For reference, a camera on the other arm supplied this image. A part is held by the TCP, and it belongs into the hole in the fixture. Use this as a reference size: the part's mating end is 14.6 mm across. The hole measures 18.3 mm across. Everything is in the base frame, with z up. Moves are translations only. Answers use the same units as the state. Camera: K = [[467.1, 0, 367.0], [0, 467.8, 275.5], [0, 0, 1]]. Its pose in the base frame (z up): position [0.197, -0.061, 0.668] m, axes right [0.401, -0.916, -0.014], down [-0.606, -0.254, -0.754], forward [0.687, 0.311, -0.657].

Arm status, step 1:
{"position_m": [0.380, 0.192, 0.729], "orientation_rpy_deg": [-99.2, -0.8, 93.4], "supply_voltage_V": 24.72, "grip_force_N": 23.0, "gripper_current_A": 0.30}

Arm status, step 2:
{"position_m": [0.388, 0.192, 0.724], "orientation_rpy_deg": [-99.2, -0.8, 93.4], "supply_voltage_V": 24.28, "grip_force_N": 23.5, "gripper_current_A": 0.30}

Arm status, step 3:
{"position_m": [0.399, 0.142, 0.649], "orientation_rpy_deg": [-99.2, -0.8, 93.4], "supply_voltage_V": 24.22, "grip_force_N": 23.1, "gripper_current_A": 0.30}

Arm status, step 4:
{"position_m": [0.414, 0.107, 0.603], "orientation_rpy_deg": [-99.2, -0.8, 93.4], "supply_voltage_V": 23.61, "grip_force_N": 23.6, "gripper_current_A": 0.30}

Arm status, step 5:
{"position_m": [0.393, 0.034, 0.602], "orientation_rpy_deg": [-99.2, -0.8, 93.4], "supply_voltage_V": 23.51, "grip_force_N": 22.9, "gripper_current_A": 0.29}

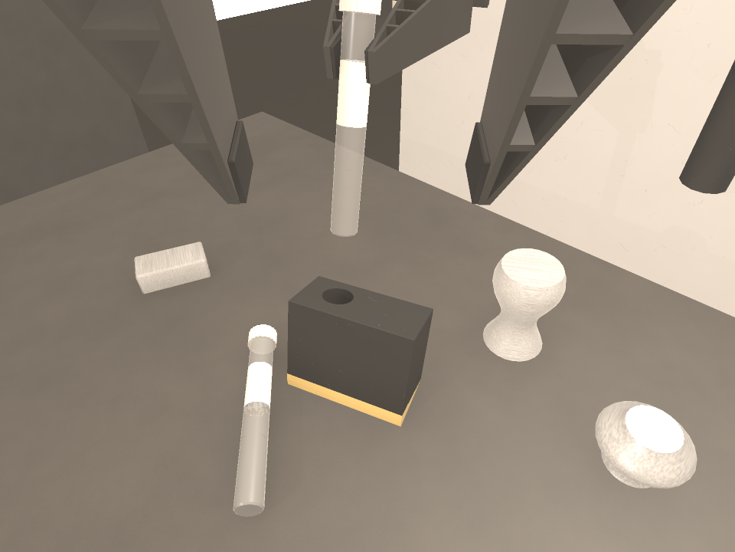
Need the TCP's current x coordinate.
0.393

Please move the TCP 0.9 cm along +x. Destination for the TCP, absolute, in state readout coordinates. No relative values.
[0.402, 0.034, 0.602]

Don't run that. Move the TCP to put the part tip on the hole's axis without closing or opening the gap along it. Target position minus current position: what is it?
[-0.001, 0.000, 0.000]
